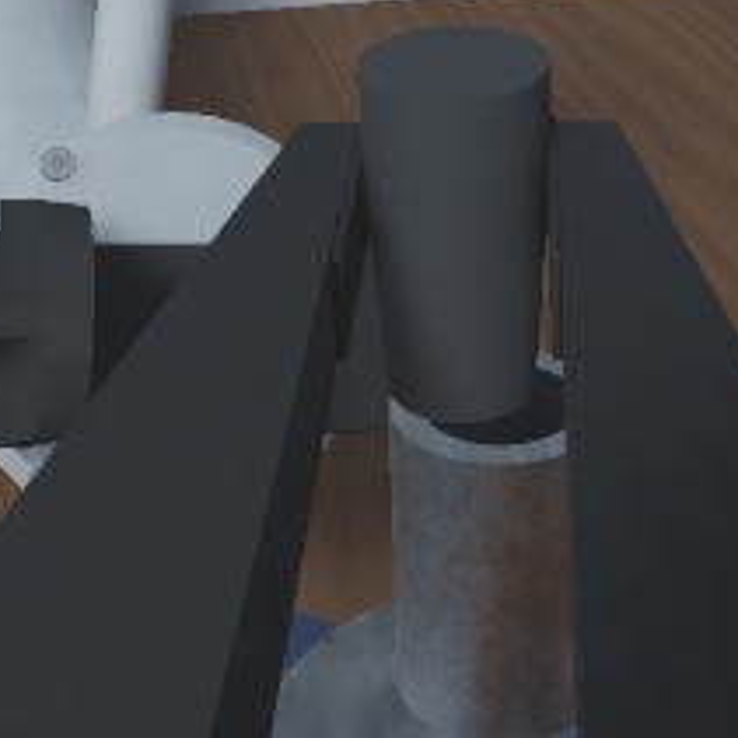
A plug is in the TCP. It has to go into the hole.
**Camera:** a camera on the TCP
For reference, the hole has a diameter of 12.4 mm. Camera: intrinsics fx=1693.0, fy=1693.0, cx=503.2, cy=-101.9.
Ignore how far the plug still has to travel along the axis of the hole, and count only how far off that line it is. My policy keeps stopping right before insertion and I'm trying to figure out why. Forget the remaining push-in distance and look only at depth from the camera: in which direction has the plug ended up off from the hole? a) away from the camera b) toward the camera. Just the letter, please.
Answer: b

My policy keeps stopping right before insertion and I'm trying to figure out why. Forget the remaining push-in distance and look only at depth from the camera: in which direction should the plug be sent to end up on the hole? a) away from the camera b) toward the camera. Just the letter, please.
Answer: a

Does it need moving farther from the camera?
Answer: Yes.

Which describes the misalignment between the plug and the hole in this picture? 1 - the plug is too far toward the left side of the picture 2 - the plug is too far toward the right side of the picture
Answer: 1

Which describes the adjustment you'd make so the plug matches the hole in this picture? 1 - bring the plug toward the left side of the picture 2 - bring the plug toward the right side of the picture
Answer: 2

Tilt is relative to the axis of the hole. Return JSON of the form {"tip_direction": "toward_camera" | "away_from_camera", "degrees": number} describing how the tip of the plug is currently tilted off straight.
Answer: {"tip_direction": "away_from_camera", "degrees": 4}
